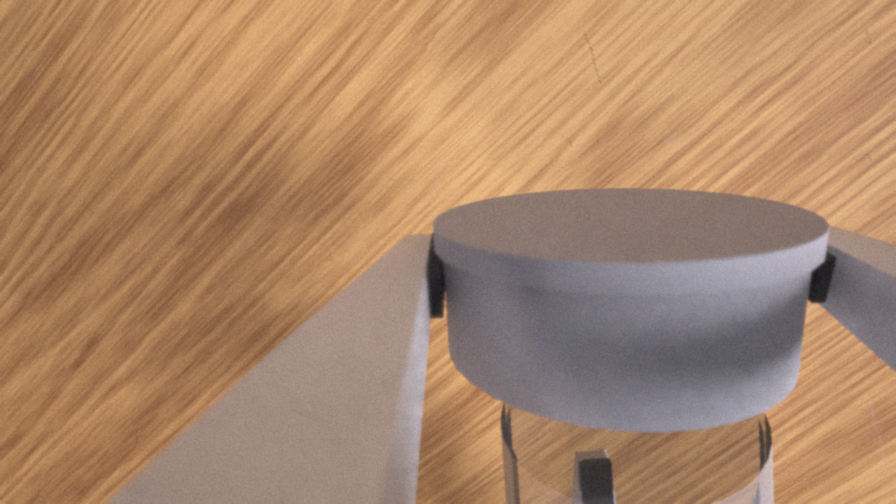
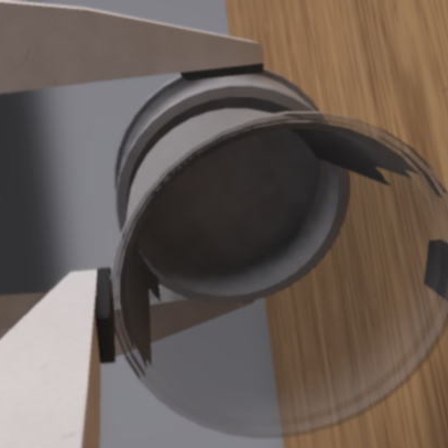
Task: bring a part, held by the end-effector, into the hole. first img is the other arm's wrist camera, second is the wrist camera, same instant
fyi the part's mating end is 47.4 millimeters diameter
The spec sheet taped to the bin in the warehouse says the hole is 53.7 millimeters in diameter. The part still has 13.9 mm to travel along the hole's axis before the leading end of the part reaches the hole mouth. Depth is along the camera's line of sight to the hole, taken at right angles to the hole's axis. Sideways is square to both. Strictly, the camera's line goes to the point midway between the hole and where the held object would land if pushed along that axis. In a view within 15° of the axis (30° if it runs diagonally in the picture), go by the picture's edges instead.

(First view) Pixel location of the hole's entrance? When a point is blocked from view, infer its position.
[608, 341]
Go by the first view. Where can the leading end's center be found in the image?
[625, 412]
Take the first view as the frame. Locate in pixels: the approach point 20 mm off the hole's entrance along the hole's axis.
[605, 435]
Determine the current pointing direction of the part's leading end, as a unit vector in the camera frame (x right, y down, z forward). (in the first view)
[-0.15, -0.93, -0.32]
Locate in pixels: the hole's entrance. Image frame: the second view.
[230, 204]
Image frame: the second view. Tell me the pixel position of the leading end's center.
[228, 213]
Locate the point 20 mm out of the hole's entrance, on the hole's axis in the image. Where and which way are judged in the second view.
[240, 235]
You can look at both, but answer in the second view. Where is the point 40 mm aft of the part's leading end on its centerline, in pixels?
[273, 276]
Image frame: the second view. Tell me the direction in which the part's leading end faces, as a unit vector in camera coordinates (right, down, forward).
[0.00, -0.37, 0.93]
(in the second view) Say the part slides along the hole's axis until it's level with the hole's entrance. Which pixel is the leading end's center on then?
[223, 193]
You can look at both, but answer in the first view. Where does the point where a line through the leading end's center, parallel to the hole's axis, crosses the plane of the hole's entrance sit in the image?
[627, 344]
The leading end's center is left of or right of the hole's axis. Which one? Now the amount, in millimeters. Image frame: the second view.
left, 1.0 mm
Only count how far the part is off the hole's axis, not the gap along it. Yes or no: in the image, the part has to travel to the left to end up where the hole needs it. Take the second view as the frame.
No
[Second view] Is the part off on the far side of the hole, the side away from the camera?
No
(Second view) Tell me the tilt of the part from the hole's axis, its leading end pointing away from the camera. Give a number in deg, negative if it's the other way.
+4
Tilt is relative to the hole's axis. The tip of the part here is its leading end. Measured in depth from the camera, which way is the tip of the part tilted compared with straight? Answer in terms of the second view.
Away from the camera
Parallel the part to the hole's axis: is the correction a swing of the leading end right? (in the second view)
yes
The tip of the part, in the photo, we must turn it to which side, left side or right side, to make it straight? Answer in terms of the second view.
right
